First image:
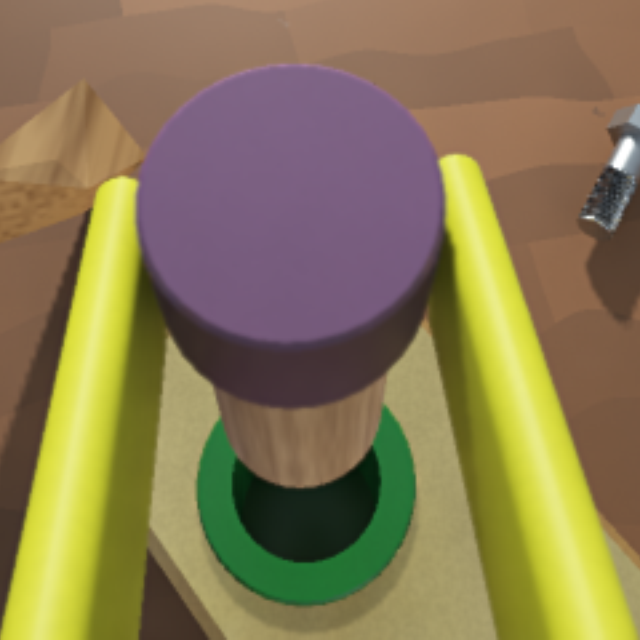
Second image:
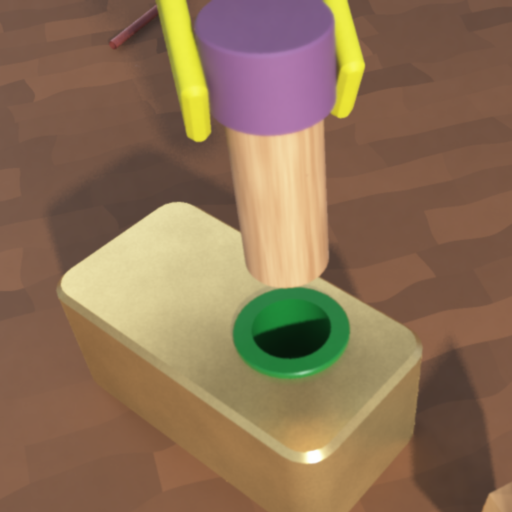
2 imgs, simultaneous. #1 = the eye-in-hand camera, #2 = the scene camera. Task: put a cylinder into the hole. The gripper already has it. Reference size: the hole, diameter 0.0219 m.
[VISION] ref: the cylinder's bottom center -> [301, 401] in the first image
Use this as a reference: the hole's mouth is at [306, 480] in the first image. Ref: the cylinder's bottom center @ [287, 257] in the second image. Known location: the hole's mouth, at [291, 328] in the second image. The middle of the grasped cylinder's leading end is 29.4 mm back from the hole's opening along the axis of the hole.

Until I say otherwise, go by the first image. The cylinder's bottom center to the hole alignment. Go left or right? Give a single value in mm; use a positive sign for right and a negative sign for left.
0.3
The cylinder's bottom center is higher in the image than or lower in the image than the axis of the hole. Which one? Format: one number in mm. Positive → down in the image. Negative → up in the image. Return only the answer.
-3.0
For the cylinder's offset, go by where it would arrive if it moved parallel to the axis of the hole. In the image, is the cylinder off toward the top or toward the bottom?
Top
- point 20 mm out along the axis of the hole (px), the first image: [304, 445]
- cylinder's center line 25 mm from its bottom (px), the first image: [298, 336]
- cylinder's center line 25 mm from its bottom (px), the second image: [279, 174]
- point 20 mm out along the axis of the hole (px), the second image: [286, 276]
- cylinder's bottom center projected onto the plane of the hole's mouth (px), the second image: [294, 336]
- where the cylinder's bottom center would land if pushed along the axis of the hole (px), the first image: [304, 458]
